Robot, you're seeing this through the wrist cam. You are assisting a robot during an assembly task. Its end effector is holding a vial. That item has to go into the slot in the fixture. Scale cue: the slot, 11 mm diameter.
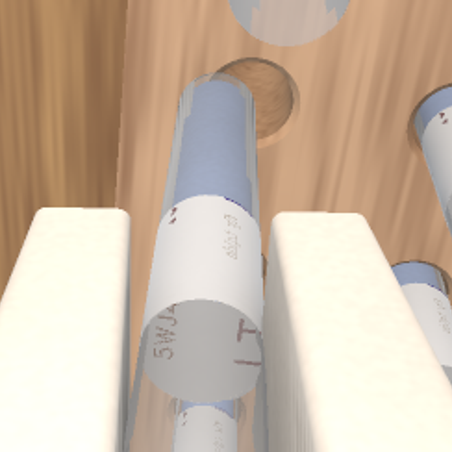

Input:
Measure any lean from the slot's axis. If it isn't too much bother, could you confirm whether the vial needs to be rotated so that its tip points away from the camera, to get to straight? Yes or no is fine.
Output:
No
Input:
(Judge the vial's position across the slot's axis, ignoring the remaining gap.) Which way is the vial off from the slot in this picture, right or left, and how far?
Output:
Left, 4 mm
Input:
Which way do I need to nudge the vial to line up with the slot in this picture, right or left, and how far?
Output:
Right, 4 mm
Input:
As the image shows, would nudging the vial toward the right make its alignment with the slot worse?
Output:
No
